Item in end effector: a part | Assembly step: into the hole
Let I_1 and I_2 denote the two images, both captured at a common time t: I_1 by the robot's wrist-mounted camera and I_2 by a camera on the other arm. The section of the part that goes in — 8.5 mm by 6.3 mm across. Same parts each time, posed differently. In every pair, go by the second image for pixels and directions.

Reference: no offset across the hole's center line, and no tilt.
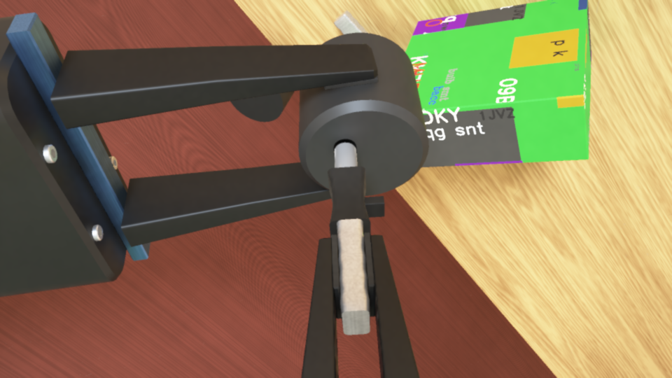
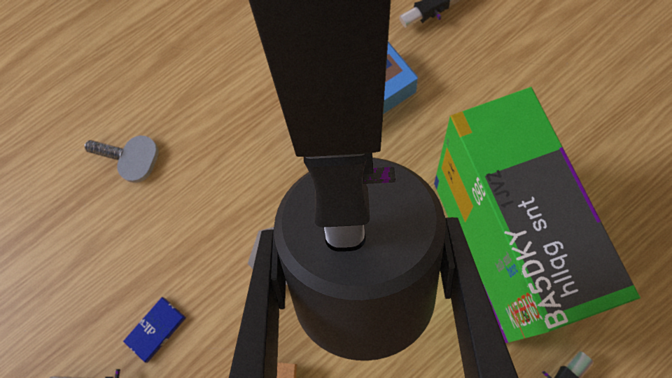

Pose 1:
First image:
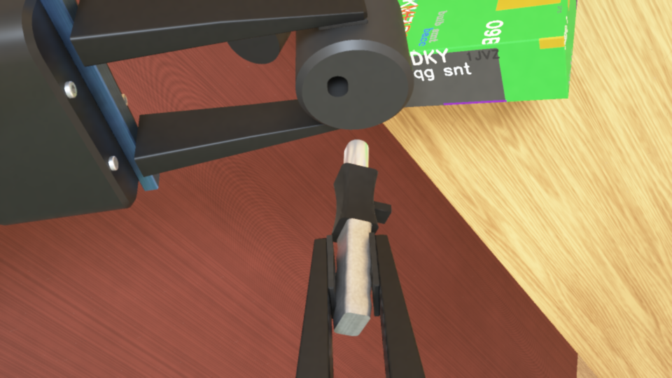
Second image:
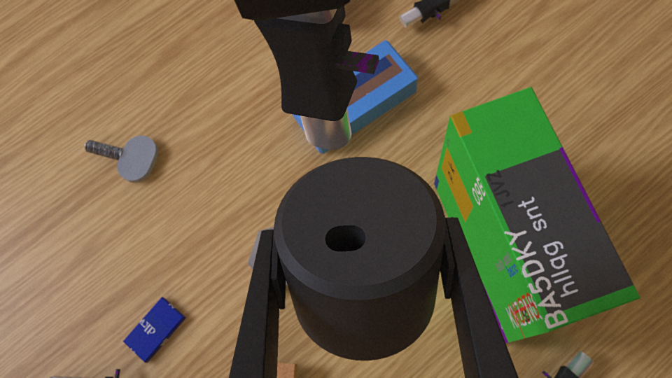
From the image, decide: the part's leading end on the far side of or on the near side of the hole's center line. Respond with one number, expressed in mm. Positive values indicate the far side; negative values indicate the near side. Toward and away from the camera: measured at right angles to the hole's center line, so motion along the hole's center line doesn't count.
4.3
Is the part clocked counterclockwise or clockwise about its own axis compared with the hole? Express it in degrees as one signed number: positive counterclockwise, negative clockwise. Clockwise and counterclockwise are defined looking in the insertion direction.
-19
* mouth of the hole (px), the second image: [345, 238]
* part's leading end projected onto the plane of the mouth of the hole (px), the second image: [339, 222]
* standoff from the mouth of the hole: 28.5 mm

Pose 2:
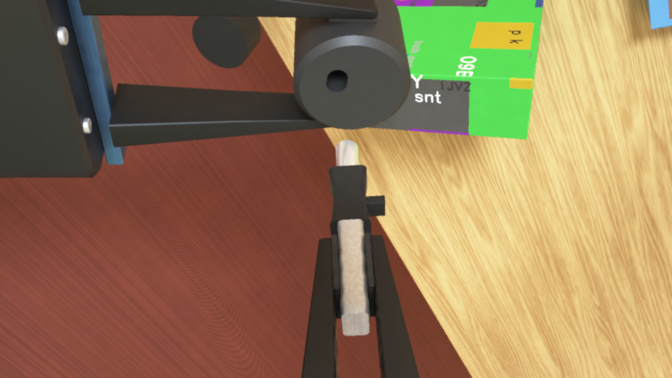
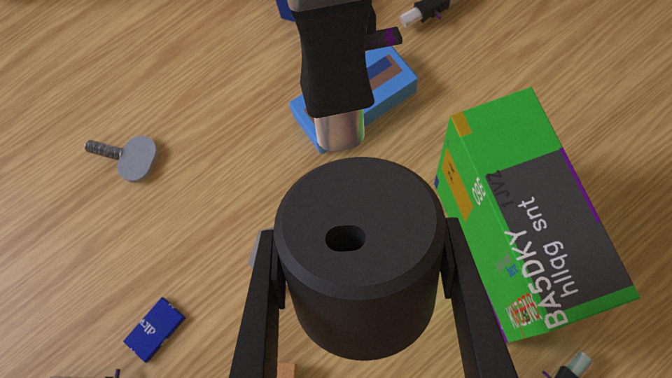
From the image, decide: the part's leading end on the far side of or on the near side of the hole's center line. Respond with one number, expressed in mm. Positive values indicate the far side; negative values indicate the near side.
2.0
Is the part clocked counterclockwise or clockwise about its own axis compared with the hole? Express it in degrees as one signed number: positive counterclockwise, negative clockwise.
11
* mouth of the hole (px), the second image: [345, 238]
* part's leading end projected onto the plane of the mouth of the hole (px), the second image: [349, 229]
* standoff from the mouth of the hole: 30.0 mm

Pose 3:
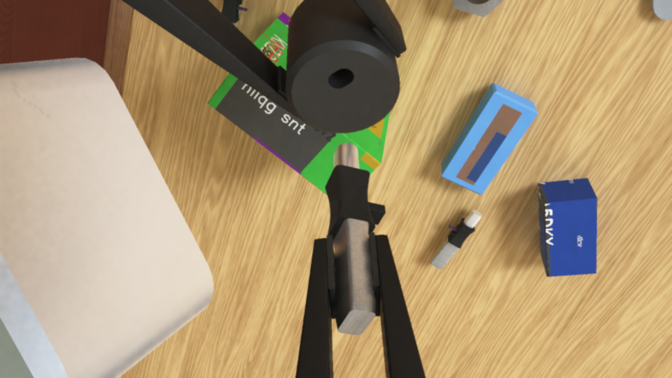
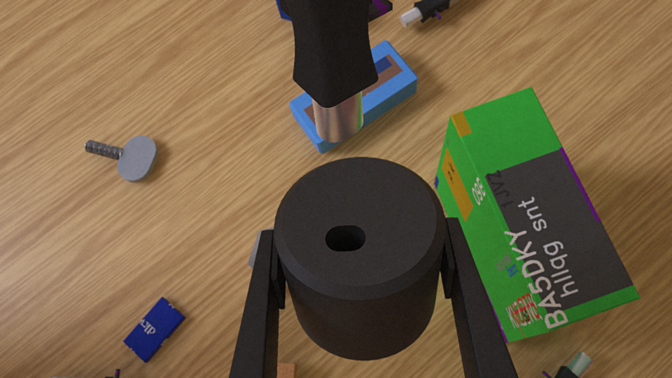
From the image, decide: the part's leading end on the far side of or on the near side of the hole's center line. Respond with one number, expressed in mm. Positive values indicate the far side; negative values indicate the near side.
1.4
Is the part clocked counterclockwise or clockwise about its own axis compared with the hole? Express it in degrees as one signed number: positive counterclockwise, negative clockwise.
35
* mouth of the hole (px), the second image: [345, 238]
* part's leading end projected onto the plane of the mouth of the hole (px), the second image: [350, 232]
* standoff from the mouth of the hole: 33.5 mm
